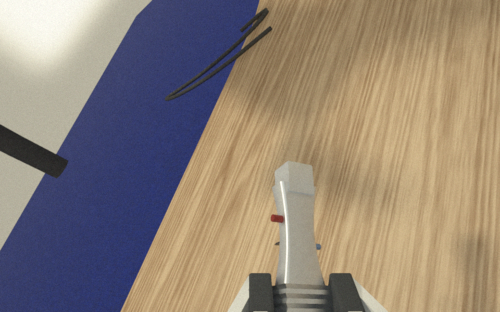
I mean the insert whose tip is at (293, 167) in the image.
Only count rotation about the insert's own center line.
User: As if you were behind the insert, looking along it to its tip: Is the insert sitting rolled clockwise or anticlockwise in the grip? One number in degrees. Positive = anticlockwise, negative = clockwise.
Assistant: -24

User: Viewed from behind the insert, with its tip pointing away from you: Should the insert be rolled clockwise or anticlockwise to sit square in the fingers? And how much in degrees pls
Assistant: 24 degrees anticlockwise

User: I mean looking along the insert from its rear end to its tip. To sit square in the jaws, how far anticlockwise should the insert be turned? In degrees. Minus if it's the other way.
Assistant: 24
